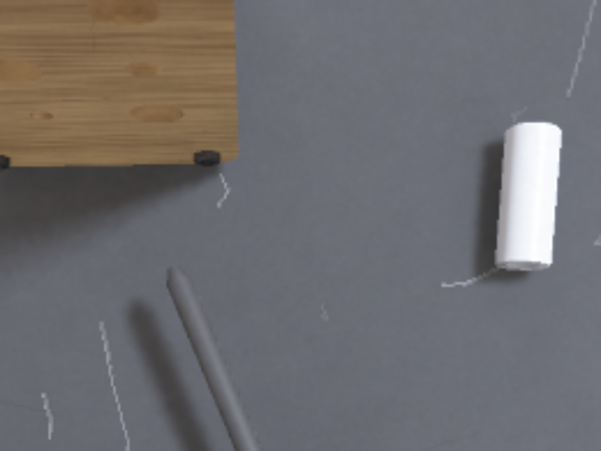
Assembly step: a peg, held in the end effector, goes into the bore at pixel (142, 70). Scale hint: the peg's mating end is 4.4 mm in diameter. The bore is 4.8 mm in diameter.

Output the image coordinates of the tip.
(172, 267)
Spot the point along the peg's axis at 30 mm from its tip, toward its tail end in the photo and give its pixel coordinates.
(242, 434)
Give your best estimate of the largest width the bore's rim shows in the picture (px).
37 px
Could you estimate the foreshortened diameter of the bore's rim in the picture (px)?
14 px
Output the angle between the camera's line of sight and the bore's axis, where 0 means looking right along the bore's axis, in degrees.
69 degrees
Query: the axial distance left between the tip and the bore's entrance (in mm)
20.4 mm
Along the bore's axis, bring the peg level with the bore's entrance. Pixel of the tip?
(167, 140)
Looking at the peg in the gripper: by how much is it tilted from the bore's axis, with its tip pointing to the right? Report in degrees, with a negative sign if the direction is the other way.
-20
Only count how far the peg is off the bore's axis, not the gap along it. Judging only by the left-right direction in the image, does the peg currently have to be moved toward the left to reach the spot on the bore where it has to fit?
Yes
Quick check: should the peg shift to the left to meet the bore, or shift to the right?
It should shift to the left.
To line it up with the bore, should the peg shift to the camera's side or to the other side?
the camera's side
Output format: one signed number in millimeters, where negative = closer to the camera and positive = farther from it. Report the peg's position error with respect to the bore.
29.6
